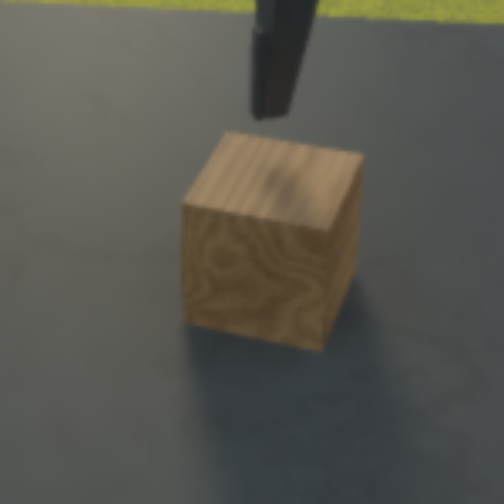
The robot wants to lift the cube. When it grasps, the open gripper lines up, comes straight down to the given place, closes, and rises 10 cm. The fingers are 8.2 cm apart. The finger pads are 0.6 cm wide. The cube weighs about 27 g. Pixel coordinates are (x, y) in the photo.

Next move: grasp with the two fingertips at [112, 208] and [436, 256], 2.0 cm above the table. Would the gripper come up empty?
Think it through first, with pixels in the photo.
Way in: clear.
The fingers overlap it by 1.5 cm from their tips.
Width at the pads: 3.5 cm
Once gripped, the pads press on it head-on.
Weight: about 27 g
Center of mass: [273, 238], 0.1 cm horizontally from the middle of where it's gripped
The pads can hold that.
Answer: No.
